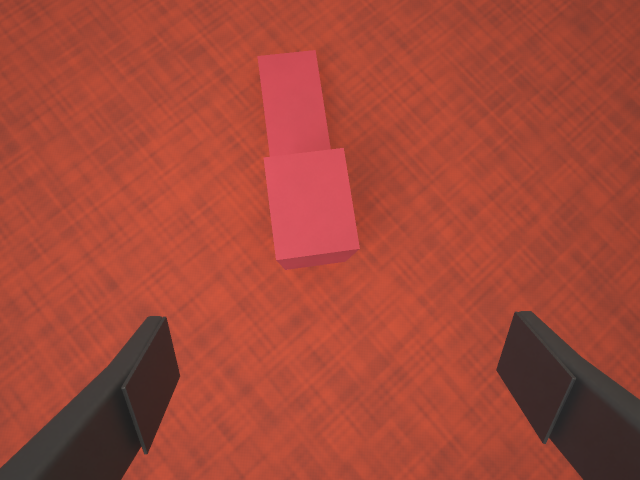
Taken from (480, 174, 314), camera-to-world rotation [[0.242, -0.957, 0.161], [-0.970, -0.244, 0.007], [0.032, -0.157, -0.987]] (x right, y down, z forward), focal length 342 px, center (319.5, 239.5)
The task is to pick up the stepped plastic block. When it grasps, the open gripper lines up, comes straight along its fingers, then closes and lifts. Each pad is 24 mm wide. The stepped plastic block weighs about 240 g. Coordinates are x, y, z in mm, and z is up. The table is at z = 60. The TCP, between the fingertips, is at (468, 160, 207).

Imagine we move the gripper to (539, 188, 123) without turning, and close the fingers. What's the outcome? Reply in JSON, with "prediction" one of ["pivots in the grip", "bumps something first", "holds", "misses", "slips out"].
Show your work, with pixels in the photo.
Open fingertips: (222, 188) and (396, 188)
Their height above the table: 63 mm
Way in: clear.
The fingers overlap it by 21 mm from their tips.
Width at the pads: 49 mm
Once gripped, the pads press on it about 5° from head-on.
Weight: about 240 g
Center of mass: (305, 187)
The pads can hold that.
Answer: {"prediction": "holds"}

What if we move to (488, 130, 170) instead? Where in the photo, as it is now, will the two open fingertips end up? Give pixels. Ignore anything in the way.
(295, 303) and (533, 300)

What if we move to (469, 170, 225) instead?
(108, 343) and (509, 337)

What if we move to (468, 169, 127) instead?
(218, 320) and (406, 318)

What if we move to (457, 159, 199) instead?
(176, 379) and (490, 373)

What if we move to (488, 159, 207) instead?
(198, 282) and (518, 279)

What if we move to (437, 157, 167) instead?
(197, 413) and (447, 407)

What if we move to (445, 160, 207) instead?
(149, 427) and (492, 419)
